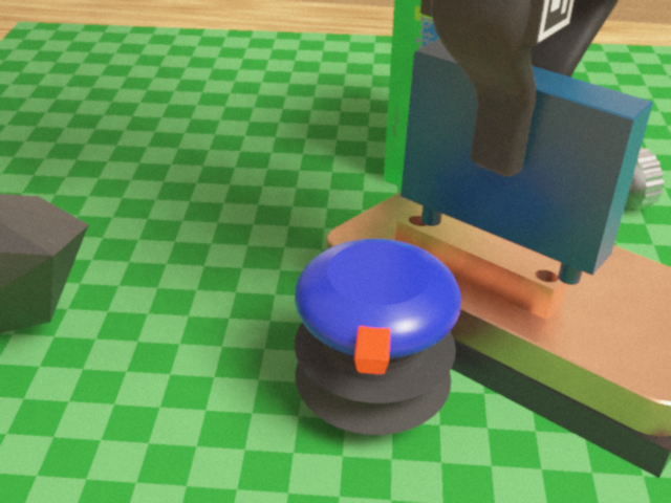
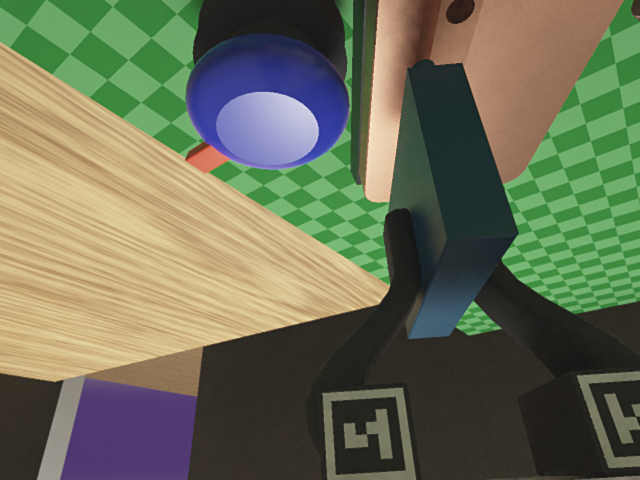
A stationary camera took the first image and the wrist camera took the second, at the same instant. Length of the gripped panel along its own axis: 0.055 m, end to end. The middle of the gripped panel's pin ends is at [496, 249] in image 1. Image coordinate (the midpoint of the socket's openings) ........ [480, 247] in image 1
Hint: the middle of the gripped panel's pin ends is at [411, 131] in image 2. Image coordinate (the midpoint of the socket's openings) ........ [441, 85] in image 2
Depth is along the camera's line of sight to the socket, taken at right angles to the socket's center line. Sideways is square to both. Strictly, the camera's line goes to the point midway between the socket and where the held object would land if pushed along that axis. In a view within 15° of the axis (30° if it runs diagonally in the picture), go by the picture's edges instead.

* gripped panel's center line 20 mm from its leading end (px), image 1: [507, 191]
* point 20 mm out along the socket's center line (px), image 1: [491, 190]
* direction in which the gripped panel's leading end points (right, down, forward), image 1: [-0.03, 0.81, 0.58]
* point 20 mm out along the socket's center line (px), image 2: [462, 134]
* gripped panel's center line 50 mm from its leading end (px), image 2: [444, 280]
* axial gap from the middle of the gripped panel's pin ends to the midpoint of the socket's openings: 7 mm
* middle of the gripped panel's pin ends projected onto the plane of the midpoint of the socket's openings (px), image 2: [406, 114]
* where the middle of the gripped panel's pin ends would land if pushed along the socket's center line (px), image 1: [492, 270]
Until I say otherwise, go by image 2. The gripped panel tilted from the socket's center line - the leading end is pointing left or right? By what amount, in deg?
right, 5°
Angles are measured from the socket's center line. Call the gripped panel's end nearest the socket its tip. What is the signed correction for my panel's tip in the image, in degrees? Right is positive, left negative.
-5°
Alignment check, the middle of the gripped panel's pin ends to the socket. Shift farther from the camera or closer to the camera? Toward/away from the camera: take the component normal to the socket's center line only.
closer
